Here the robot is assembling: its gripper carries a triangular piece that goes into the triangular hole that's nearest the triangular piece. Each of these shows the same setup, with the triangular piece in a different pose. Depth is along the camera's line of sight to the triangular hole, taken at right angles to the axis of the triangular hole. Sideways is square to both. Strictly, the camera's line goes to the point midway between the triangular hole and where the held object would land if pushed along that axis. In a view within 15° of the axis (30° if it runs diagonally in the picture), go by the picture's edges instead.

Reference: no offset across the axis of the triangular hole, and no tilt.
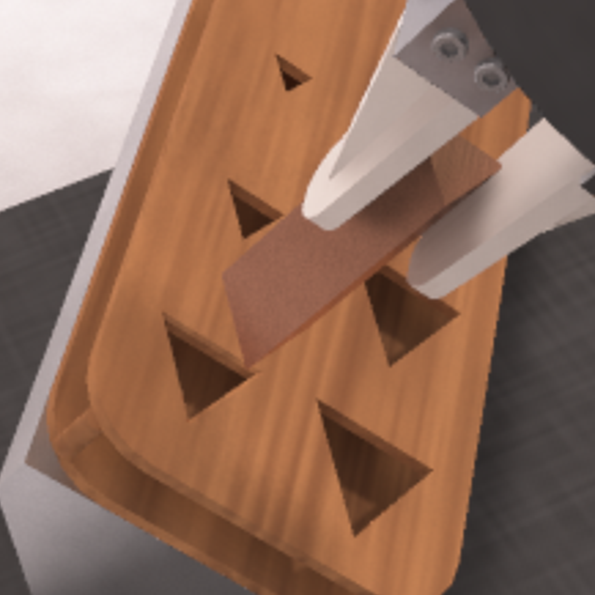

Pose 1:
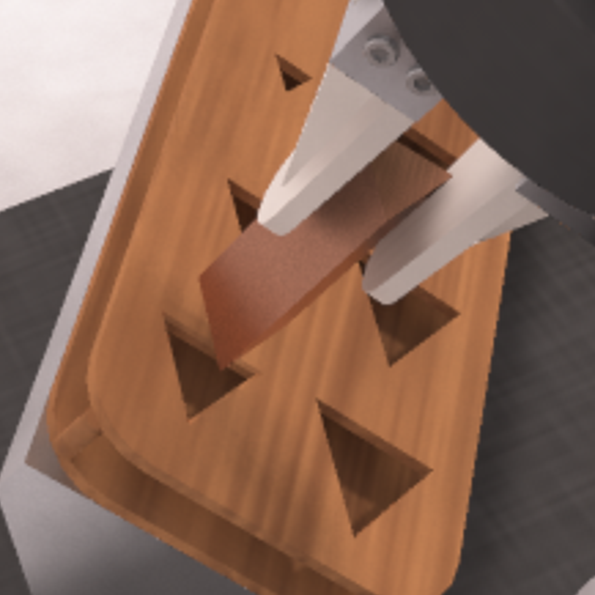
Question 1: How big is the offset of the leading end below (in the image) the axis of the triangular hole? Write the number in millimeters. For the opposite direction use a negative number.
-3

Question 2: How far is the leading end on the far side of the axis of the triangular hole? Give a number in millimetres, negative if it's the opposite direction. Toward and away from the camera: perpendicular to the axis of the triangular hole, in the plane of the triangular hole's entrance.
6

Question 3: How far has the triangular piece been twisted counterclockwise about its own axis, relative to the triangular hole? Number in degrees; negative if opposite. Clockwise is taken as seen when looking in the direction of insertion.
0.3

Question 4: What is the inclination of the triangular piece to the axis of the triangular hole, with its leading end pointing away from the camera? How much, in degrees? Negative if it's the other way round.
5.5

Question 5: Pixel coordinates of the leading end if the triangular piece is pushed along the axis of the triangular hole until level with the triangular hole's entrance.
(212, 343)

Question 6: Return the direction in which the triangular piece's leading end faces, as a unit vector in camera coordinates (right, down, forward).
[-0.51, 0.46, 0.73]

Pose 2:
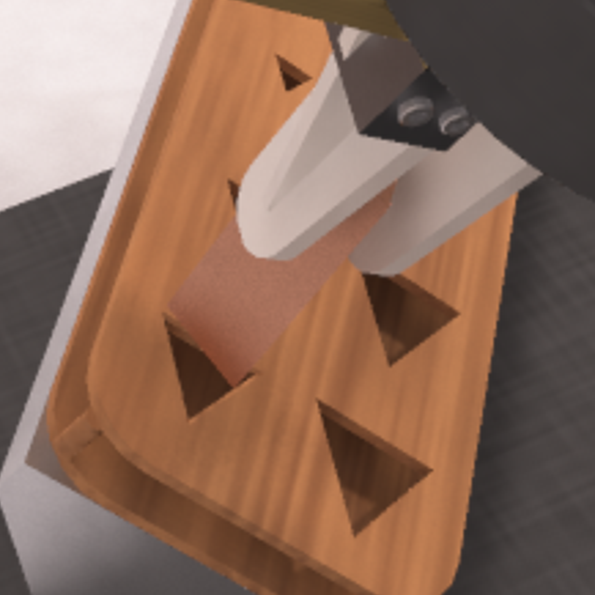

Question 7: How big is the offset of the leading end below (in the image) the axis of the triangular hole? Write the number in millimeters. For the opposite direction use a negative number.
-3

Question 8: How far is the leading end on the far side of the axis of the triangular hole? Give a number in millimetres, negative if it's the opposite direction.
-4

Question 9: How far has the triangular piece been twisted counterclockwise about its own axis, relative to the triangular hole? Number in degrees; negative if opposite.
27.2

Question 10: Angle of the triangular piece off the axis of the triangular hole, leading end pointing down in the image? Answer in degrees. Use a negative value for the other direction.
6.7

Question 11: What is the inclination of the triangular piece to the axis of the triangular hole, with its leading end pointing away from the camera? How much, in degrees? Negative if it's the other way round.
4.4

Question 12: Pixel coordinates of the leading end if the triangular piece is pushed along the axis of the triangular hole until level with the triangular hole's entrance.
(184, 366)

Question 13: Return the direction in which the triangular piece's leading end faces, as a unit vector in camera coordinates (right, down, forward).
[-0.46, 0.53, 0.71]

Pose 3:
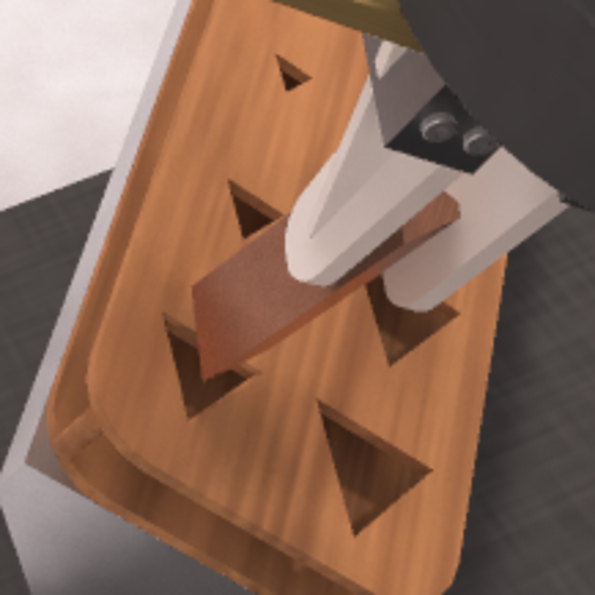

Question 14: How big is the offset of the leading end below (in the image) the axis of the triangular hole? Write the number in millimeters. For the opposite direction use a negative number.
-2

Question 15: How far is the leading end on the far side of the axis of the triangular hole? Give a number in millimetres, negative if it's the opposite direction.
2

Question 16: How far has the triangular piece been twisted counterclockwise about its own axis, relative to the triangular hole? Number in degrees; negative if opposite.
-5.3

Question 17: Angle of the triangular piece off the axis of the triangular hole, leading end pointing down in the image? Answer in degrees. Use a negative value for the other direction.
-3.9

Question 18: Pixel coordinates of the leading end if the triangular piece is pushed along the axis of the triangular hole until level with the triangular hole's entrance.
(202, 355)

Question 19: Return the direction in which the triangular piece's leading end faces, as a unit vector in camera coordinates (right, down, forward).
[-0.61, 0.42, 0.67]

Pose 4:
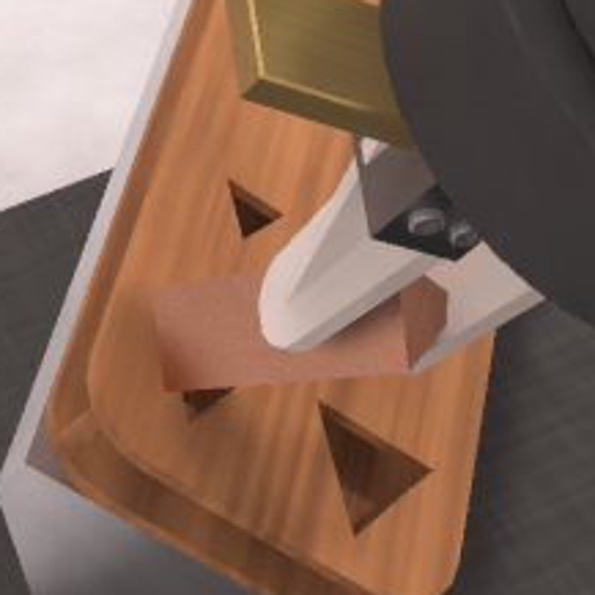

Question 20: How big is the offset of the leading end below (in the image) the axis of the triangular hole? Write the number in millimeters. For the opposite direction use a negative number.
-8

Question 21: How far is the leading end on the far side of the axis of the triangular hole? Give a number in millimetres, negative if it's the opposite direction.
-4

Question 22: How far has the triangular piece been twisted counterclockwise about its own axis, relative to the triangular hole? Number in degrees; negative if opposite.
12.7

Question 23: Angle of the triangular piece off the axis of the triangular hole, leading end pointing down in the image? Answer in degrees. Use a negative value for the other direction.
-24.1

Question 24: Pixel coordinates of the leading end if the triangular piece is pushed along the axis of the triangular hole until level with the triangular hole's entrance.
(166, 347)

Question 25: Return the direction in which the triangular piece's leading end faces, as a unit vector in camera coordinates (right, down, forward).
[-0.75, 0.09, 0.66]

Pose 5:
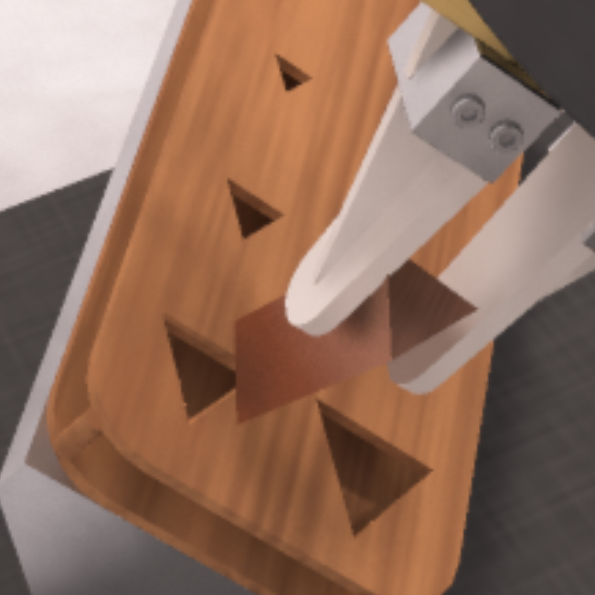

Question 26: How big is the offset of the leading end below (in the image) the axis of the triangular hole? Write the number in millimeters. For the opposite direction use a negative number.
8

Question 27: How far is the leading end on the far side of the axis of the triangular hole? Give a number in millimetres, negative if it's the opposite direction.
4

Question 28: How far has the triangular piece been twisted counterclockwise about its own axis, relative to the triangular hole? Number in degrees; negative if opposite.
-4.2

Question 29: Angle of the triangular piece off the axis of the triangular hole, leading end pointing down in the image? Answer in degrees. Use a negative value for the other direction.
-6.8

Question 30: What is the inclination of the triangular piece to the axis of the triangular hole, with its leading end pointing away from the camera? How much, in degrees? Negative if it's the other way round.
17.7

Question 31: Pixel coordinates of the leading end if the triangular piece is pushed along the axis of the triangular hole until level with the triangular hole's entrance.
(242, 391)

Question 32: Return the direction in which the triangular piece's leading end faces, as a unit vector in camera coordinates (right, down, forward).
[-0.46, 0.24, 0.85]

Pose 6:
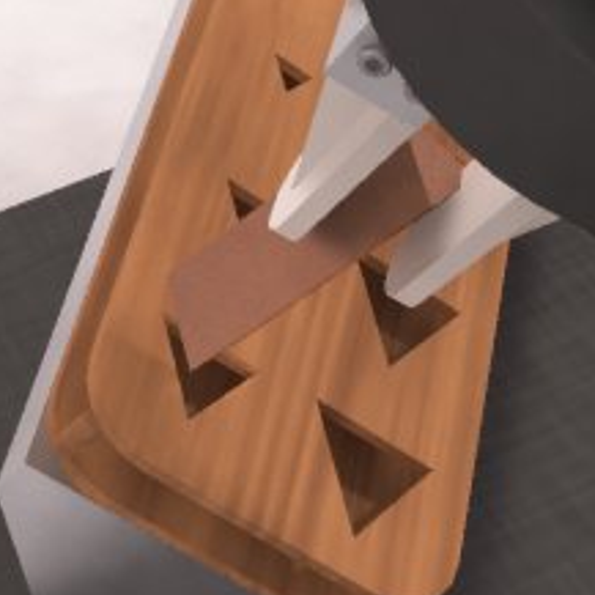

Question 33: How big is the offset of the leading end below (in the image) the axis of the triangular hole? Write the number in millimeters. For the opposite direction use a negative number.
-6

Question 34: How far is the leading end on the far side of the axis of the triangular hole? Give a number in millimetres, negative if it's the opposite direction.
-10

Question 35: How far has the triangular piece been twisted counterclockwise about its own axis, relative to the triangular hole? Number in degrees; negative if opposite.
-0.6

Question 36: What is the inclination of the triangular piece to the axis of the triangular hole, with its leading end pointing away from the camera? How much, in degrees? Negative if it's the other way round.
-9.4

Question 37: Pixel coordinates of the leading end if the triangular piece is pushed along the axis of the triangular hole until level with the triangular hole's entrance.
(154, 368)

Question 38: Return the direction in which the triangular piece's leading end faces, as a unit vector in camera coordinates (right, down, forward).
[-0.70, 0.48, 0.53]

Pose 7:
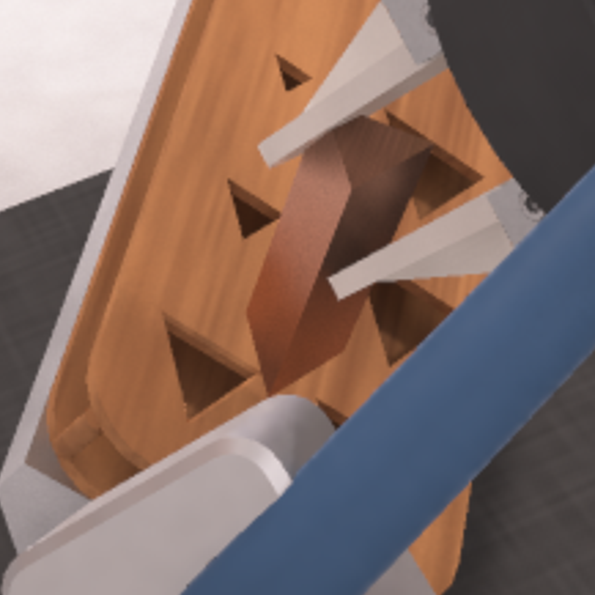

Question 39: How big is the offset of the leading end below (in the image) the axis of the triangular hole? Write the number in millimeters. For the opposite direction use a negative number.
8

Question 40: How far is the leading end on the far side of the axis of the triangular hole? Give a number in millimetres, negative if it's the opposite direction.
4

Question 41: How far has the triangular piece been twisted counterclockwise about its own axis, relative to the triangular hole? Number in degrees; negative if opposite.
-5.4

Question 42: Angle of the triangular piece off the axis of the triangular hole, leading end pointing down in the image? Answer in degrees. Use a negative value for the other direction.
18.3

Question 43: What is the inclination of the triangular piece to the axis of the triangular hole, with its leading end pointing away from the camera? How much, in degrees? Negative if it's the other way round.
10.5

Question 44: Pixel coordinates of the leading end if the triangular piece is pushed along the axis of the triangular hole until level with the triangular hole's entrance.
(241, 390)

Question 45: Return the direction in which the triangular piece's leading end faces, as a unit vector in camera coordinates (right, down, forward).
[-0.25, 0.62, 0.75]
